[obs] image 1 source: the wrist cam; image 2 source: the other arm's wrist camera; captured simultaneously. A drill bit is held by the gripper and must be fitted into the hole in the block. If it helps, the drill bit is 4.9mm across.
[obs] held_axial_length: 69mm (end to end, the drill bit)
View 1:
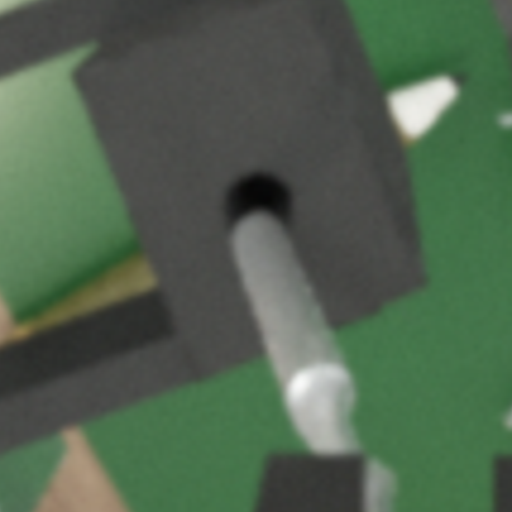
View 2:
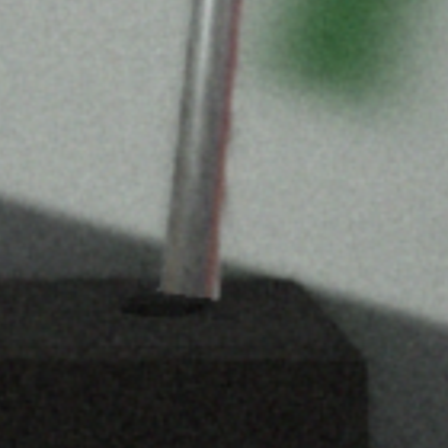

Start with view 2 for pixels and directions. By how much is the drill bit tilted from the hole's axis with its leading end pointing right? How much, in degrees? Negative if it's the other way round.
-7

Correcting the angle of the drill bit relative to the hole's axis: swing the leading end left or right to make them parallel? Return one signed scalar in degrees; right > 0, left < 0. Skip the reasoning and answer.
7

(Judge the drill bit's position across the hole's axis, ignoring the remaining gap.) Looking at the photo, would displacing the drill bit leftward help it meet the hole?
Yes

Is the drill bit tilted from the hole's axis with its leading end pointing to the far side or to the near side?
Near side

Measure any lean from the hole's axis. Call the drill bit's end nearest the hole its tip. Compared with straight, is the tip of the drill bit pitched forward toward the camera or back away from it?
The tip is pitched forward toward the camera.

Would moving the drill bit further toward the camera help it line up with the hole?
No

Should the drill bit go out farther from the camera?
Yes
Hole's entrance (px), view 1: [259, 207]
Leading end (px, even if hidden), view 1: [257, 236]
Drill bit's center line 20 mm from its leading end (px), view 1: [295, 331]
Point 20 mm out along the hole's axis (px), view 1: [242, 288]
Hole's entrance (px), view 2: [158, 305]
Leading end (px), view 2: [188, 301]
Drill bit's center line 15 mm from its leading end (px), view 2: [207, 116]
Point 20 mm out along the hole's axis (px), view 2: [157, 59]
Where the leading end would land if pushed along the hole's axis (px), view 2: [188, 308]
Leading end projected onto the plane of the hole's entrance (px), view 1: [257, 234]

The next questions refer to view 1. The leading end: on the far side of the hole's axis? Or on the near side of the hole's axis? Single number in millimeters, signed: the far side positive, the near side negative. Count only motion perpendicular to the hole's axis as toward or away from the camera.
3
